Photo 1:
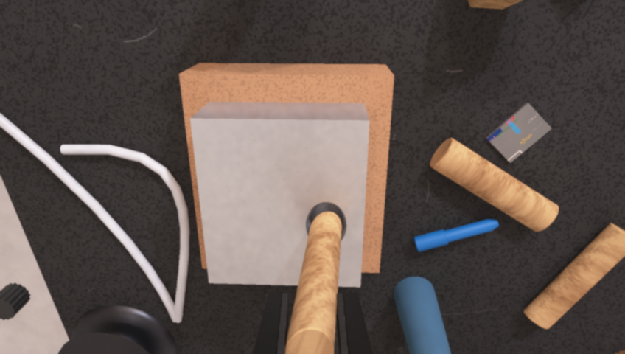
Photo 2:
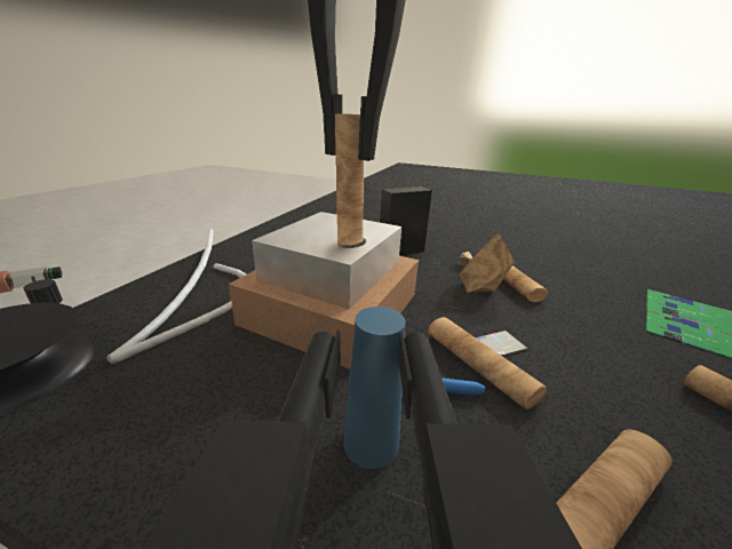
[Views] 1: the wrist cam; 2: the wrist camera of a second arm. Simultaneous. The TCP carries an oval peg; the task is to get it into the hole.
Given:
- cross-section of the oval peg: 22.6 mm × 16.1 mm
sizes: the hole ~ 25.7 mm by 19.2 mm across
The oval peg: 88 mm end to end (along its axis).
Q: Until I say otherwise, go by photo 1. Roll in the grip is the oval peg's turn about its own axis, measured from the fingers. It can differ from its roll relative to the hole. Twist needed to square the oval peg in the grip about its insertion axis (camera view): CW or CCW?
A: CCW

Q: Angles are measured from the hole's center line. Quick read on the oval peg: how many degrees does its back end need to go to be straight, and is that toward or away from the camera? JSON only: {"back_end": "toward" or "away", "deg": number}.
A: {"back_end": "away", "deg": 2.5}

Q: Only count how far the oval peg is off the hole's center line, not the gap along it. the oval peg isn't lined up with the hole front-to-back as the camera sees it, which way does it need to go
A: forward, toward the camera

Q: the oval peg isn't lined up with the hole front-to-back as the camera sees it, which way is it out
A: back, away from the camera

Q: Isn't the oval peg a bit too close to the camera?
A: No

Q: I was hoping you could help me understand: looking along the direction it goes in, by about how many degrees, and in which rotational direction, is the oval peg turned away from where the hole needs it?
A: 16.3° clockwise

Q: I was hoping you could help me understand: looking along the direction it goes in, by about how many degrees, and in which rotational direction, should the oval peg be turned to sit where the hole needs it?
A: 16.3° counterclockwise

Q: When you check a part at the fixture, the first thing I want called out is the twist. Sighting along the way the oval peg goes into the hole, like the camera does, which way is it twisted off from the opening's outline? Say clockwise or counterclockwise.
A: clockwise

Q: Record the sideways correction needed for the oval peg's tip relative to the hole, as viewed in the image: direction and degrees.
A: Left, 3.0°
